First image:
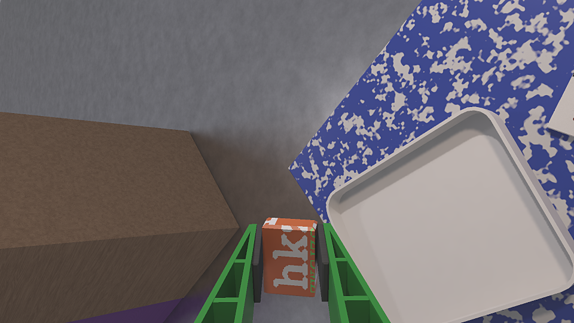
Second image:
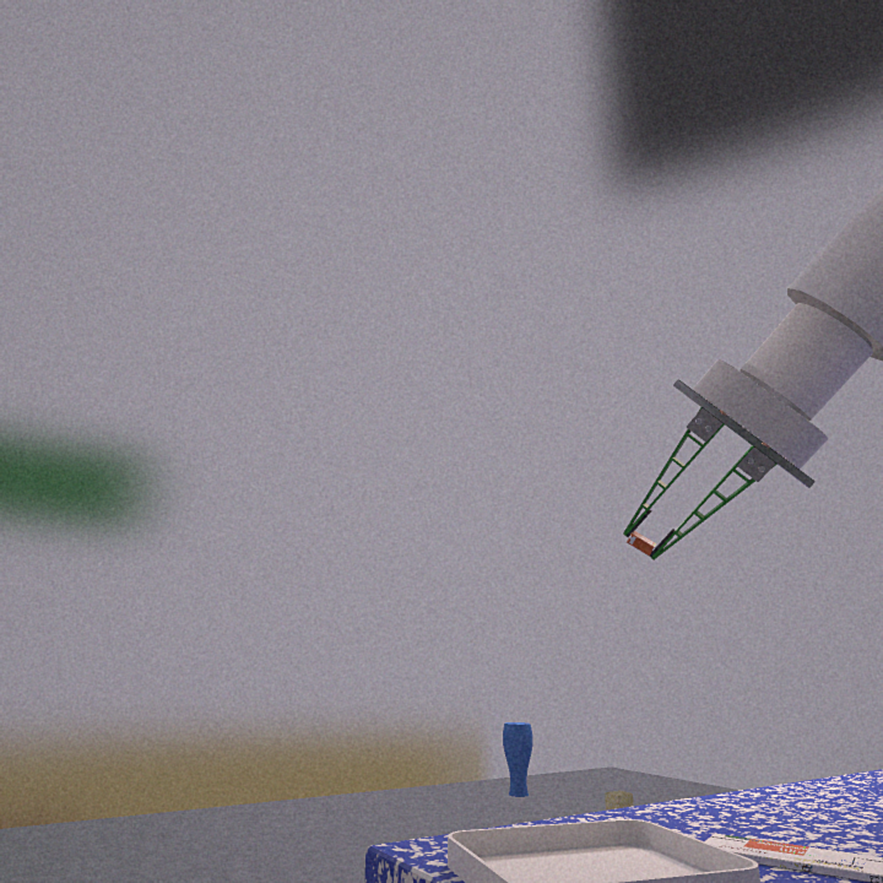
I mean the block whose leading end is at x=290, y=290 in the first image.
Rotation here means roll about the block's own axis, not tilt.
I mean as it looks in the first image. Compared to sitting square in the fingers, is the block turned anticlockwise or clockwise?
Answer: clockwise

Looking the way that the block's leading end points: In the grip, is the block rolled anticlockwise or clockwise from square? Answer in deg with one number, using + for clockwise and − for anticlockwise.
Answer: 10
